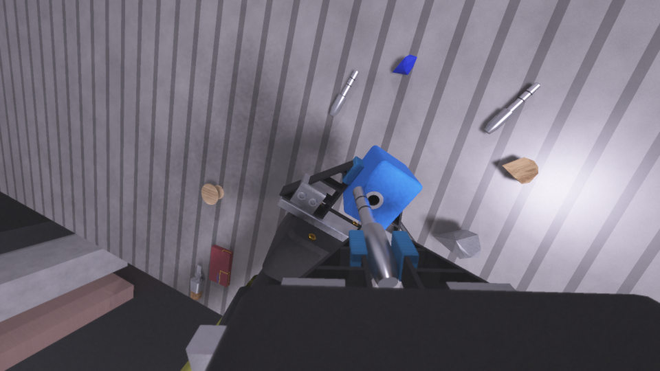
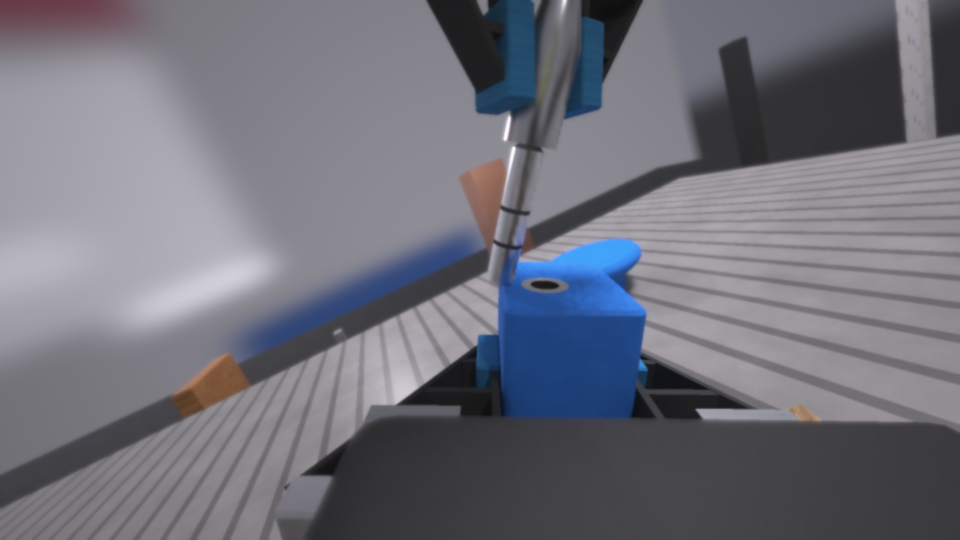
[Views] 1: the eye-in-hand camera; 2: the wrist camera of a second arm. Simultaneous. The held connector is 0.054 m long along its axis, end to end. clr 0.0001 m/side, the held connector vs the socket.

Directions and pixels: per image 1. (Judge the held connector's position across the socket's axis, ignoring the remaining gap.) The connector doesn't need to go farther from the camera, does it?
Yes, it does.
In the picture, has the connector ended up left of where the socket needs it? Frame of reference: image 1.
Yes
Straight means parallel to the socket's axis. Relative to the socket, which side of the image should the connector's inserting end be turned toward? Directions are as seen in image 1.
Right
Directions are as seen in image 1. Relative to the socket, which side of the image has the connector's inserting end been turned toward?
Left
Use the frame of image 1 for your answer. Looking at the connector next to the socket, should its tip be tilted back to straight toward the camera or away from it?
Its tip should be tilted back away from the camera.
